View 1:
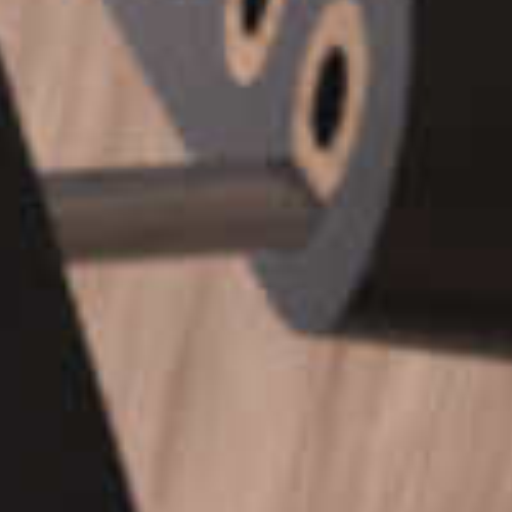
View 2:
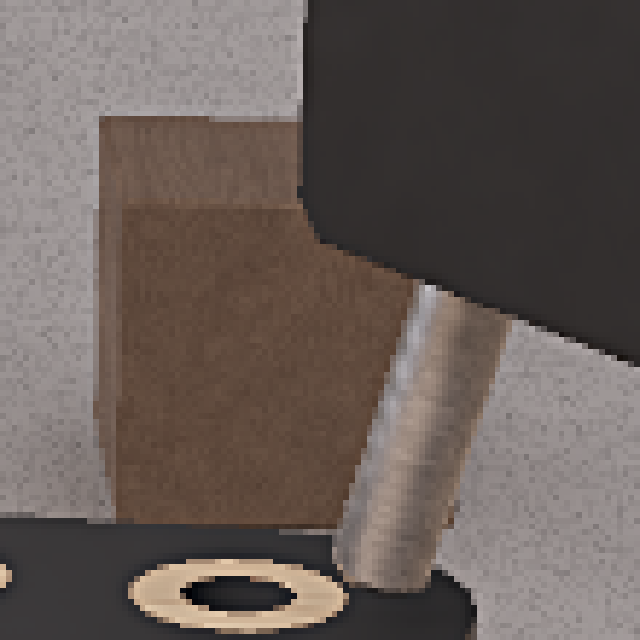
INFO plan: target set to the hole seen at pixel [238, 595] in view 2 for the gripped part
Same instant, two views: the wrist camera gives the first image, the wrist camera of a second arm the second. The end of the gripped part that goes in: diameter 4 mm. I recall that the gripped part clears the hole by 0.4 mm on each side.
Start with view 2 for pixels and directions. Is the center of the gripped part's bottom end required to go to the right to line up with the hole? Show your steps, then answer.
Tip at (375, 580), hole at (238, 595)
Gap along the axis ≈ 1.9 mm
Pushed straight in, it lands at (373, 626)
Its miss has a component of 135.9 px to the right
Scale that way ≈ 24.72 px/mm
Offset = 135.9 / 24.72 = 5.5 mm
So: No
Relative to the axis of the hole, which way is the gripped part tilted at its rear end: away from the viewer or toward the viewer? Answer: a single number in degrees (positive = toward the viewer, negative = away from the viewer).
6
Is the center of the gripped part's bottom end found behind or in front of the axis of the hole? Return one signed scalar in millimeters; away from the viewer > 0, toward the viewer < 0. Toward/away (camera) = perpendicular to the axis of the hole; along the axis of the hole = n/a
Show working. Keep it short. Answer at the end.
View 2: tip at (375, 580), hole at (238, 595)
View 1: tip at (302, 204), hole at (330, 97)
Let g be the gap along the axis, d the offset away from view 2's camera, and s the offset to the right in view 2
s ≈ 5.5 mm
In view 2 it looks 0.8 mm out along the axis: 0.95 g + 0.32 d - 0.01 s = 0.8
In view 1 it looks 4.5 mm across the axis (down is positive): -0.96 d + 0.27 s = 4.5
Solving: g = 2.0 mm, d = -3.1 mm
So: -3.1
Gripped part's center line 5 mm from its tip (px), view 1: (193, 210)
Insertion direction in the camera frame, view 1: [0.98, 0.14, 0.16]
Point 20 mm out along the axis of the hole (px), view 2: (253, 106)
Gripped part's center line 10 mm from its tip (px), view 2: (448, 355)
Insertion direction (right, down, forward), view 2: [-0.05, 0.92, 0.40]
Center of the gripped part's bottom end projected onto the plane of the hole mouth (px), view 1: (347, 210)
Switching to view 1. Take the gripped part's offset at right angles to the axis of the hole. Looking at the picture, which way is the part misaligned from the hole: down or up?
Down
